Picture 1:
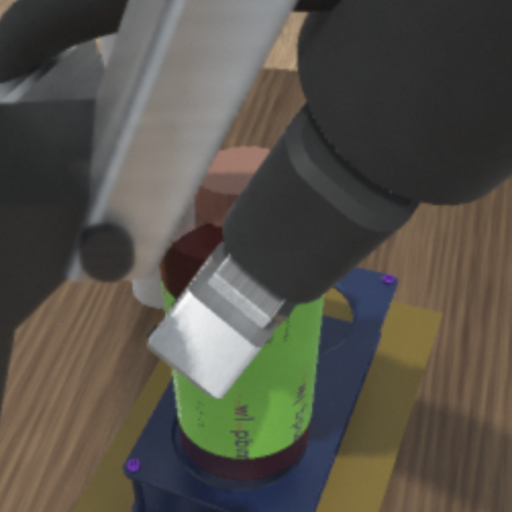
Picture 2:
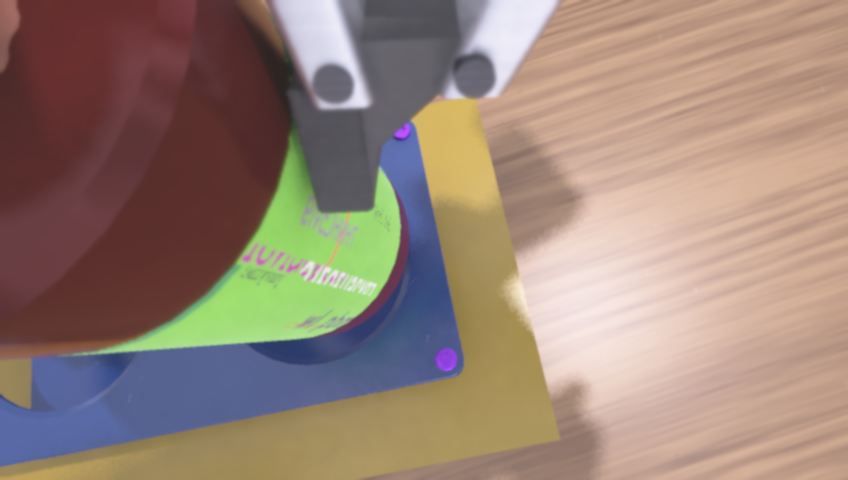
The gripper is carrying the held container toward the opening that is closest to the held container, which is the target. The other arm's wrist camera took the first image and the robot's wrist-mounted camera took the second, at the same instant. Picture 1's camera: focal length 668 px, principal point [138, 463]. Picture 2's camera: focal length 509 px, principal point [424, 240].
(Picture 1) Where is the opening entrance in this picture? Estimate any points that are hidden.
[238, 432]
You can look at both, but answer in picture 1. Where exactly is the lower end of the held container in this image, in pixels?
[243, 432]
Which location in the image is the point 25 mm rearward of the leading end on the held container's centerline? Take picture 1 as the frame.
[243, 395]
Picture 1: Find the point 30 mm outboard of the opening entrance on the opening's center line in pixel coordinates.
[241, 394]
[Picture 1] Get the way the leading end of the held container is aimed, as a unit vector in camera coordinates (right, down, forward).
[0.13, 0.62, 0.78]
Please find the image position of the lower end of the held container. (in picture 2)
[317, 241]
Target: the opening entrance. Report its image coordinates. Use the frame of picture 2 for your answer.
[311, 262]
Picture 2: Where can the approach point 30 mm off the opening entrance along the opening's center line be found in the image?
[280, 239]
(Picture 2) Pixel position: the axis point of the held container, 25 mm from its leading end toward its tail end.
[285, 226]
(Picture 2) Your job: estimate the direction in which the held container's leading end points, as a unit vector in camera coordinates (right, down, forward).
[0.13, 0.16, 0.98]
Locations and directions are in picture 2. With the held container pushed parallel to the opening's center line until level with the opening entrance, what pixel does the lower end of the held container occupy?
[324, 248]
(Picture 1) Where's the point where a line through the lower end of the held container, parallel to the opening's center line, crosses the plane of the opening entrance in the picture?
[243, 442]
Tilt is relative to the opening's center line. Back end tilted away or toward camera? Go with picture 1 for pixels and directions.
away
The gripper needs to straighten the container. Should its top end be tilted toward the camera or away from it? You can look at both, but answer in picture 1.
toward
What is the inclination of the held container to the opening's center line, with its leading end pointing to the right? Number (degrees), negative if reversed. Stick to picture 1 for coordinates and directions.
3
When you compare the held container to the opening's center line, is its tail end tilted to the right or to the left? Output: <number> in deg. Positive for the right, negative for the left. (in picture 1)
-3
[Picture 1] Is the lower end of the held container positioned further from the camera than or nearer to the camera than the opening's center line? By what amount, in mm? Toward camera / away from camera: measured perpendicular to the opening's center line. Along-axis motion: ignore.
6 mm nearer
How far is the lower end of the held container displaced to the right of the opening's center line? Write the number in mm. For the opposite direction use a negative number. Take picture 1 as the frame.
2
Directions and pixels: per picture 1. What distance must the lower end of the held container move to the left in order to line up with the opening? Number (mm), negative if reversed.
2
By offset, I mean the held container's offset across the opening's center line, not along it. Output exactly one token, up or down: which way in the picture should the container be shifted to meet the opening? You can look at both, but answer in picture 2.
down
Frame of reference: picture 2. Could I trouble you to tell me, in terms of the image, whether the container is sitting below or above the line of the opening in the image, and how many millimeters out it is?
Above, 5 mm
